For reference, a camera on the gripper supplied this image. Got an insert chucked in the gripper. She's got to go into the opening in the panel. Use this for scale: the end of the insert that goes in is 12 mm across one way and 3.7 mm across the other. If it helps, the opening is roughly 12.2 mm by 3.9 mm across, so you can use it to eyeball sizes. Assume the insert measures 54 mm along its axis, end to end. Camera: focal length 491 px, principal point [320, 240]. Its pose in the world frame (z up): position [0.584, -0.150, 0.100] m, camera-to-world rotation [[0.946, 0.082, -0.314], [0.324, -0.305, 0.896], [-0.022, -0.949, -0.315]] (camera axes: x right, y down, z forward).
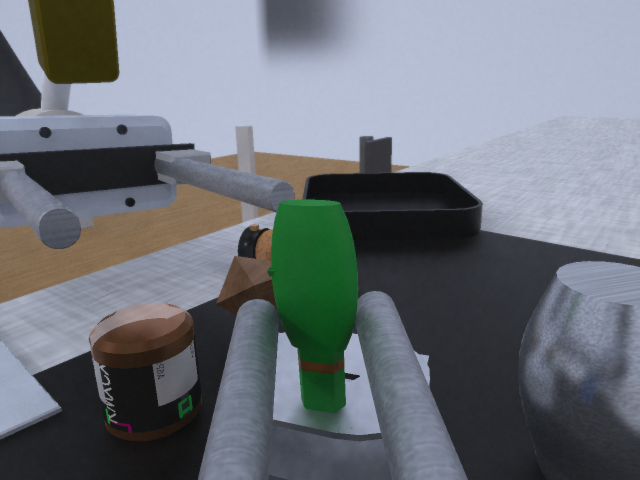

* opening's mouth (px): [337, 375]
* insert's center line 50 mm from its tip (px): [310, 219]
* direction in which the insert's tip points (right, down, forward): [0.05, 0.94, 0.33]
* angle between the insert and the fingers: 90°
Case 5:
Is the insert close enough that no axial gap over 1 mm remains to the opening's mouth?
yes
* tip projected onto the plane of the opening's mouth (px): [321, 407]
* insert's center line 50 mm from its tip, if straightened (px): [317, 217]
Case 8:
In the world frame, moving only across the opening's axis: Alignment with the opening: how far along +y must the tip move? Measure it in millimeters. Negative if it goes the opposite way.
15
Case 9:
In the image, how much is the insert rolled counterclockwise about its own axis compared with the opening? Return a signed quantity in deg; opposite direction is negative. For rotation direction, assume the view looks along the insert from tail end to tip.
3
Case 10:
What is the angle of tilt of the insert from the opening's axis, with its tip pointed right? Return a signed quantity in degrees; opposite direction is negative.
2
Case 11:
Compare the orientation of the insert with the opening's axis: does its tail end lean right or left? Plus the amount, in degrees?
left, 2°
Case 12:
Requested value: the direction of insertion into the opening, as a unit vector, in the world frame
[0.00, 0.00, -1.00]
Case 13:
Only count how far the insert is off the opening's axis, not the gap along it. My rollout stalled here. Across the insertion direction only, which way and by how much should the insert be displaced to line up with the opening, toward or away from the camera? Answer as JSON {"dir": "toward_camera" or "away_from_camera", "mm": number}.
{"dir": "away_from_camera", "mm": 14}
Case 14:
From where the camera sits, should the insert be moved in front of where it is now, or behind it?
behind
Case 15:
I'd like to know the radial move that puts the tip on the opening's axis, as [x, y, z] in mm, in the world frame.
[-0.2, 14.7, 0.0]
